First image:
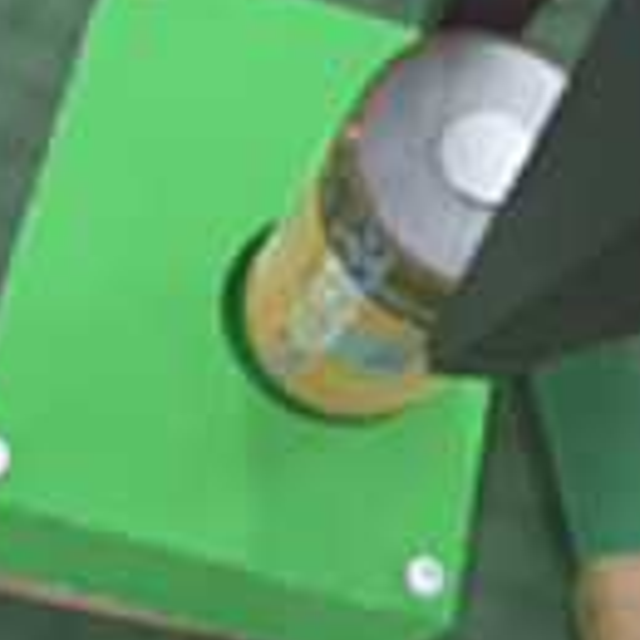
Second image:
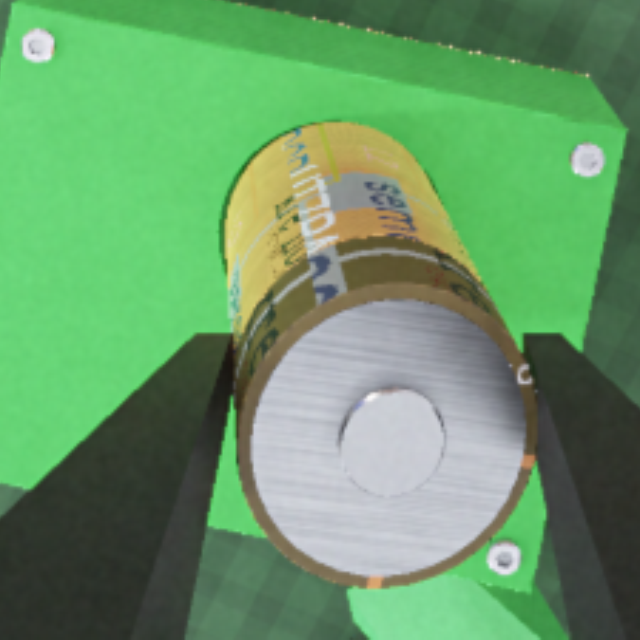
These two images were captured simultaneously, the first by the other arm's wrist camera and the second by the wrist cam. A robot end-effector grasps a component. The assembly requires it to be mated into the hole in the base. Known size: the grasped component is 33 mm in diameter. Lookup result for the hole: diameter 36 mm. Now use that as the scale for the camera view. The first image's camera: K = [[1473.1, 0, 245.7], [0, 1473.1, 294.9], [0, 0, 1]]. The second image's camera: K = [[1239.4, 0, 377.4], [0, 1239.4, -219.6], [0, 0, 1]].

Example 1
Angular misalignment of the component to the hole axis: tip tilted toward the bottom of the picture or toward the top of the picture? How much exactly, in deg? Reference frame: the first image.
8 degrees up
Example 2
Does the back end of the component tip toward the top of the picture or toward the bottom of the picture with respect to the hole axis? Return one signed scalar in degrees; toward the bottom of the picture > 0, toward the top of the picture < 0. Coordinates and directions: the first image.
8
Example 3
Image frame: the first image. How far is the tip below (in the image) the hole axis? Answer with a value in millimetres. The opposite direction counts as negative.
0.1
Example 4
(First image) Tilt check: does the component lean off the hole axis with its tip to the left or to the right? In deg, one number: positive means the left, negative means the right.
-1
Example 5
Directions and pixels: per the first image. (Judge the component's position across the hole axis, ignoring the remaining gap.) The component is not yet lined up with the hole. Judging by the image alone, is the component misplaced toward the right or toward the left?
Toward the right
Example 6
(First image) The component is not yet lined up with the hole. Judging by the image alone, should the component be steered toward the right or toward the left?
Toward the left
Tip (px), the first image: [352, 310]
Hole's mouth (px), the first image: [335, 315]
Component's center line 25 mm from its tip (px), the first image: [398, 259]
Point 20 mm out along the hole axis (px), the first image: [371, 257]
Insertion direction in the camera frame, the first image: [-0.20, 0.41, 0.89]
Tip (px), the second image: [332, 226]
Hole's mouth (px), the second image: [332, 235]
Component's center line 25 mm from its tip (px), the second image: [351, 294]
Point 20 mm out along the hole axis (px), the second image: [327, 286]
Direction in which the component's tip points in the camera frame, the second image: [-0.14, -0.01, 0.99]
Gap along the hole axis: 2.2 mm
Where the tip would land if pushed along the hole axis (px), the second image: [332, 221]
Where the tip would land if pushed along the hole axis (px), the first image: [349, 316]
